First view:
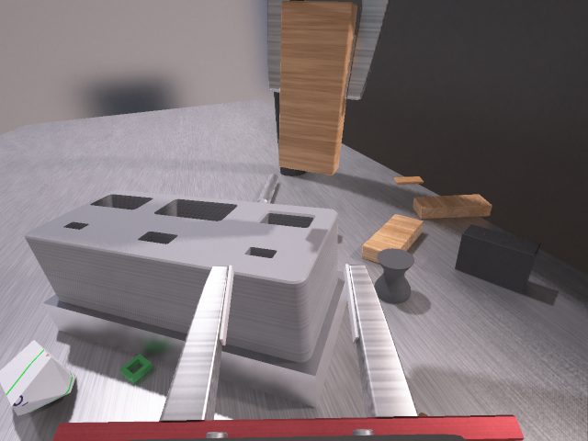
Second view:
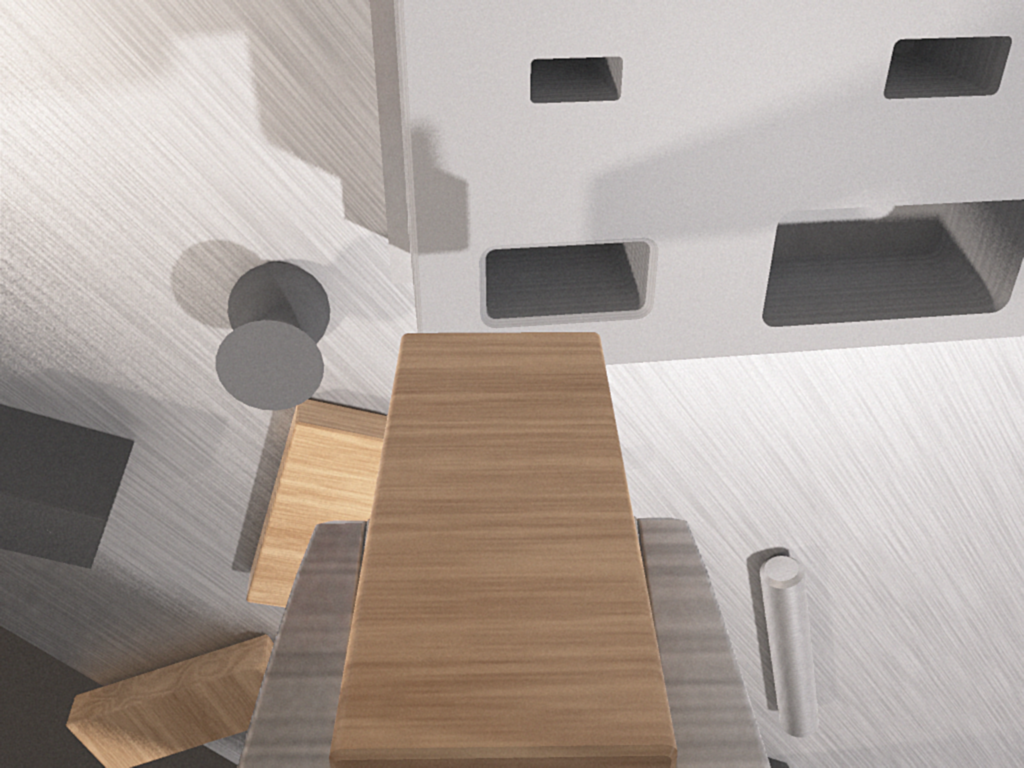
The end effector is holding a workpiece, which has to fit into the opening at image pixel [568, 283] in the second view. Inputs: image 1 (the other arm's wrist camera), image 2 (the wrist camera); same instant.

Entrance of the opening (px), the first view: (286, 218)
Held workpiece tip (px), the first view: (308, 167)
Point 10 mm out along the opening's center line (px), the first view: (285, 205)
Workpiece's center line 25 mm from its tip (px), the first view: (311, 124)
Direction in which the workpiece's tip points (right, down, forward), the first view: [-0.04, 0.86, 0.50]
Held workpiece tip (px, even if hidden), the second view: (501, 368)
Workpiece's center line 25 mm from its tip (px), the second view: (501, 458)
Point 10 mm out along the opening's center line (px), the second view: (577, 306)
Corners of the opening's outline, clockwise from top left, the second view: (486, 252), (652, 243), (646, 312), (487, 322)
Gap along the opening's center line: 38.6 mm
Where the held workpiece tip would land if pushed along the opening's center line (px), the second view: (478, 268)
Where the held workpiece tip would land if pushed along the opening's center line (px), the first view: (311, 224)
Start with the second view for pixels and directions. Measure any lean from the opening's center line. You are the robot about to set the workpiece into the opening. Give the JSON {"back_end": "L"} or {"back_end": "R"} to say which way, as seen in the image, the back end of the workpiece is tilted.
{"back_end": "L"}
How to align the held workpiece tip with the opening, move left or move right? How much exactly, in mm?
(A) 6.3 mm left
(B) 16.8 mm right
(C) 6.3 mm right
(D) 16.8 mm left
B
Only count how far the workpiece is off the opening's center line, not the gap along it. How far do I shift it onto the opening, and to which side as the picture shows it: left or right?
16.8 mm to the right
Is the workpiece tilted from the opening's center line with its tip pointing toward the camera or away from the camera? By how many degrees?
1.9° away
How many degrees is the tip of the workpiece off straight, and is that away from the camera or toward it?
1.9°, away from the camera
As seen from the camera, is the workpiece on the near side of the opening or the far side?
near
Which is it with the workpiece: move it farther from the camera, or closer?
Move it farther from the camera, 9.6 mm.
